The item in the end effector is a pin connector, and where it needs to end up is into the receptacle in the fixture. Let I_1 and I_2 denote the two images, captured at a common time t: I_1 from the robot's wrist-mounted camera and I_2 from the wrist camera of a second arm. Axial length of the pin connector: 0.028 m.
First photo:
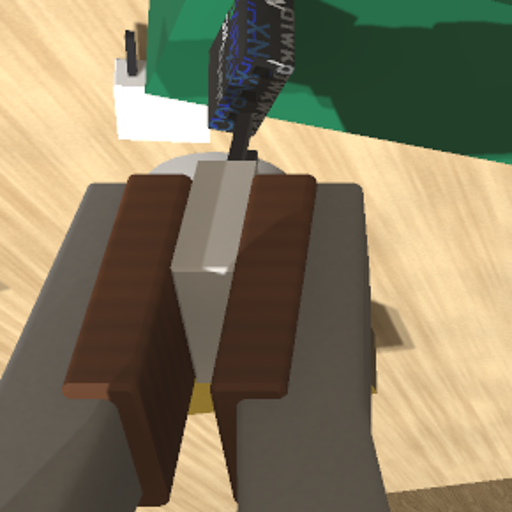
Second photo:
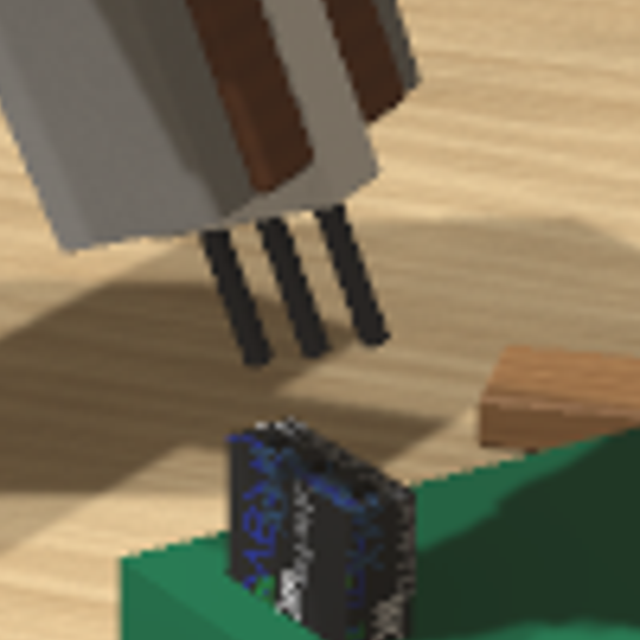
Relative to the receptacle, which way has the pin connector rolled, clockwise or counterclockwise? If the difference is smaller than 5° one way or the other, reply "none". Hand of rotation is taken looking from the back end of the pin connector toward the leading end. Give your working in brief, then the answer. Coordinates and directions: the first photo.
Across its leading end, its midline runs from (244, 155) to (257, 155)
Matched to the receptacle, that would run from (244, 152) to (257, 157)
So it's rolled about 26° counterclockwise
=> Counterclockwise
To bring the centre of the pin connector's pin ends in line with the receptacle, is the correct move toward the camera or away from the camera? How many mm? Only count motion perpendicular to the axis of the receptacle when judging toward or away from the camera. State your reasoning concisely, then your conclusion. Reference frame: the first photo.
The first photo: leading end at (251, 155), receptacle at (249, 98)
The second photo: leading end at (317, 353), receptacle at (320, 463)
Let g be the gap along the axis, d the offset away from the first photo's camera, and s the offset to the right in the first photo
s ≈ 0.2 mm
In the first photo it looks 6.4 mm out along the axis: 0.83 g + 0.56 d = 6.4
In the second photo it looks 7.7 mm out along the axis: 0.92 g - 0.25 d + 0.31 s = 7.7
Solving: g = 8.1 mm, d = -0.6 mm
=> Away, 0.6 mm
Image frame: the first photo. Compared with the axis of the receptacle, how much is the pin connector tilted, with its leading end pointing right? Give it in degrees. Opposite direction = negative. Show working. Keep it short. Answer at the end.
Leading end at (251, 155)
20 mm back along its center line: (226, 274)
If it were straight, that would be at (250, 314)
The difference has a component of 24.0 px left
At about 9.64 px/mm, that's 24.0 / 9.64 = 2.5 mm
Its back end leans asin(2.5 / 20) = 7° that way, so its leading end points right
=> 7
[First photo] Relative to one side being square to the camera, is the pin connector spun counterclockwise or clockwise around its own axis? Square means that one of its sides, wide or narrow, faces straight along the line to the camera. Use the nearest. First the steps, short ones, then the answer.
Across its leading end, its midline runs from (244, 155) to (257, 155)
Square to the camera, that would run from (244, 153) to (257, 156)
So it's rolled about 16° counterclockwise
=> Counterclockwise
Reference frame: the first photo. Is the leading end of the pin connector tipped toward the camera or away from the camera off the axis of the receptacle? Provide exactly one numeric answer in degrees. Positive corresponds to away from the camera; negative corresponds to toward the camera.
20
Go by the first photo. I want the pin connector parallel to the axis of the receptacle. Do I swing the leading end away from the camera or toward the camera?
Toward
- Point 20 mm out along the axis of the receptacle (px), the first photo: (248, 249)
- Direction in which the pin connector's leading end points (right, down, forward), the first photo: [0.00, -0.69, 0.72]
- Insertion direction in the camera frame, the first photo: [-0.07, -0.90, 0.42]
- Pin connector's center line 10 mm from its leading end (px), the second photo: (271, 222)
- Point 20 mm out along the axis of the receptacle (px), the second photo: (326, 198)
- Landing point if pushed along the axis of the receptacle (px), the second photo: (315, 460)
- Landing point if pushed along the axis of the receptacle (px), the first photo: (251, 95)
